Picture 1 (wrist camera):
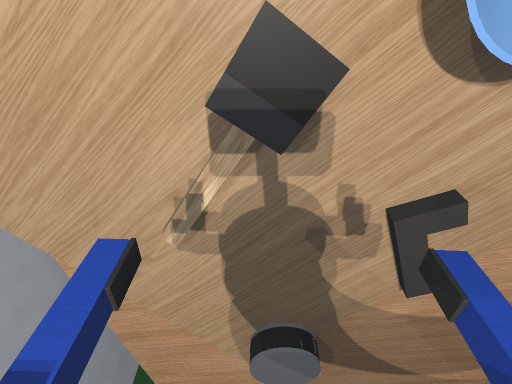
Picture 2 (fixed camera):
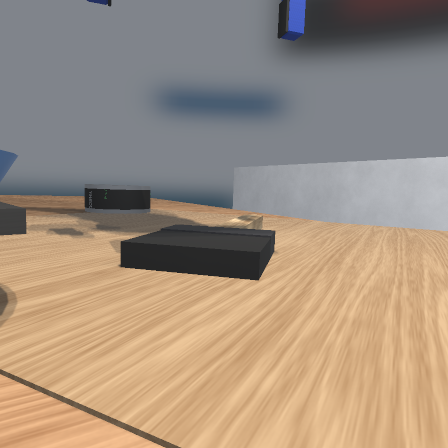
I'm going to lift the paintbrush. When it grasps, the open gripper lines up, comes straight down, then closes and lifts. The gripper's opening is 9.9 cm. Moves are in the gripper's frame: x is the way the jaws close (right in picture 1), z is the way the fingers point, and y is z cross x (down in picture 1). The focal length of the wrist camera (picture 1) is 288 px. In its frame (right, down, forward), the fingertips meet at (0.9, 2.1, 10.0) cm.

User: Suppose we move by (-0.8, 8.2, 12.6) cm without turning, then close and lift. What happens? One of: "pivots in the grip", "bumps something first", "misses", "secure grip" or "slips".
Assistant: bumps something first

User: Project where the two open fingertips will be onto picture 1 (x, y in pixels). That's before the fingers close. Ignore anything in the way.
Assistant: (200, 212) and (313, 216)

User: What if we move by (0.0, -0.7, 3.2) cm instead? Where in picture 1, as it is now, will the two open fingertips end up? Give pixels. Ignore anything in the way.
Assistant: (162, 181) and (393, 189)

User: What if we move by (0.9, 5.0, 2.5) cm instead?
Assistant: (192, 283) and (383, 290)

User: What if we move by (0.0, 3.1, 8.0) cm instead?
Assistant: (193, 193) and (347, 199)

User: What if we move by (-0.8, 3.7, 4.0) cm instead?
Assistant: (164, 243) and (349, 250)
